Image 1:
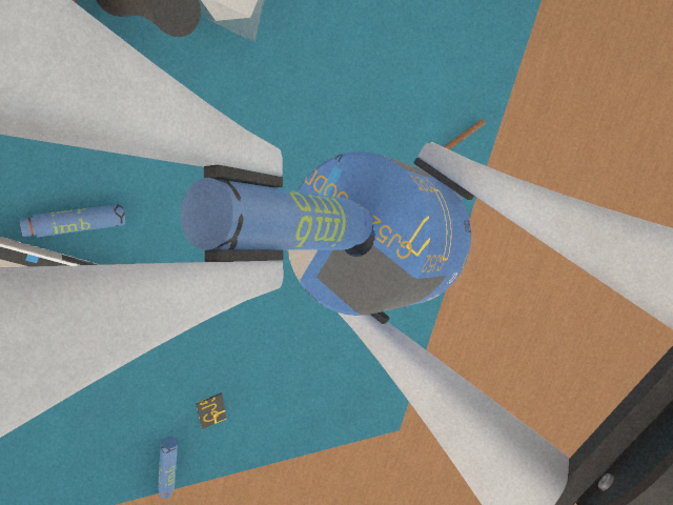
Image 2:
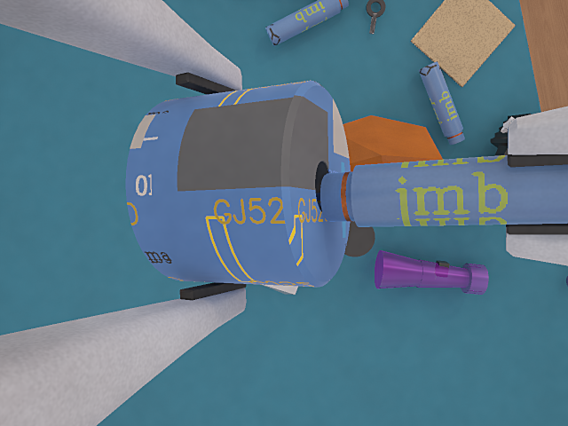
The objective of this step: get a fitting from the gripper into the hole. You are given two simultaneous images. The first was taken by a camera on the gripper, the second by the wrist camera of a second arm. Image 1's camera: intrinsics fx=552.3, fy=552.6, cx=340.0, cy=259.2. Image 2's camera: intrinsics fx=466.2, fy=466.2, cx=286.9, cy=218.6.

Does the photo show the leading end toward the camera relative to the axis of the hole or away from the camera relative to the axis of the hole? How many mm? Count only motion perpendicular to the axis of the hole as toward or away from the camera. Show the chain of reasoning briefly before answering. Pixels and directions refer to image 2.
Image 2: leading end at [327, 197], hole at [323, 186]
Image 1: leading end at [355, 225], hole at [356, 235]
Let g be the gap along the axis, d the offset away from image 2's camera, and s the offset downward in image 2
s ≈ 2.6 mm
In image 2 it looks 0.8 mm out along the axis: 0.95 g + 0.31 d = 0.8
In image 1 it looks 0.3 mm out along the axis: 0.48 g + 0.76 d - 0.44 s = 0.3
Solving: g = 0.3 mm, d = 1.7 mm
Final answer: away, 1.7 mm
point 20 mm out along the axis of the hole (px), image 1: [320, 234]
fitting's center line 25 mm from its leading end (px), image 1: [308, 221]
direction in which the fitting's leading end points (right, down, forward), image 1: [0.52, -0.02, 0.85]
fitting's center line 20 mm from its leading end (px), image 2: [411, 194]
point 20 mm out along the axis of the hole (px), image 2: [409, 183]
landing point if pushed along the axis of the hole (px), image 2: [326, 197]
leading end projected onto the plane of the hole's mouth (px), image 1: [356, 225]
